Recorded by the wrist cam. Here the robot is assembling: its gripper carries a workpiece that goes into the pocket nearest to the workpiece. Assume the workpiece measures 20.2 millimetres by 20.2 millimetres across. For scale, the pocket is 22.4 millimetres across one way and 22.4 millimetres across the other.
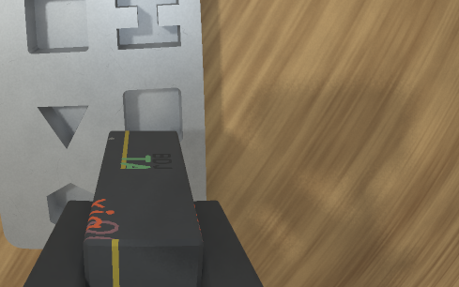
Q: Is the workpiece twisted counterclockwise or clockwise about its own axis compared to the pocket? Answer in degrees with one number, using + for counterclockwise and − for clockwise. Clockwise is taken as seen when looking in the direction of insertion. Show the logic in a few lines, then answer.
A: Across its tip, its midline runs from (112,161) to (174,161)
Matched to the pocket, that would run from (112,162) to (174,159)
So it's rolled about 3° clockwise
Answer: -3
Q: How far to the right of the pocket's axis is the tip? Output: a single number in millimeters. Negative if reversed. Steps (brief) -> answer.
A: Tip at (143,161), pocket at (153,117)
Gap along the axis ≈ 41.7 mm
Pushed straight in, it lands at (143,122)
Its miss has a component of 10.1 px left
Scale that way ≈ 2.59 px/mm
Offset = 10.1 / 2.59 = 3.9 mm
Answer: -3.9
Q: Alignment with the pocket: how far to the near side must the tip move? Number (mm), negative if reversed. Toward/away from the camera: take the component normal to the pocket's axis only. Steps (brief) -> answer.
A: Tip at (143,161), pocket at (153,117)
Gap along the axis ≈ 41.7 mm
Pushed straight in, it lands at (143,122)
Its miss has a component of 4.8 px to the far side
Scale that way ≈ 2.46 px/mm
Offset = 4.8 / 2.46 = 2.0 mm
Answer: 2.0
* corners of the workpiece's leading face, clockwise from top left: (111,132), (174,132), (173,188), (112,188)
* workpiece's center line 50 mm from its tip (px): (143,251)
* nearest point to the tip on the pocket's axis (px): (156,155)
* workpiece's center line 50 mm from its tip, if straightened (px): (143,251)
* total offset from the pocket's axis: 4.4 mm
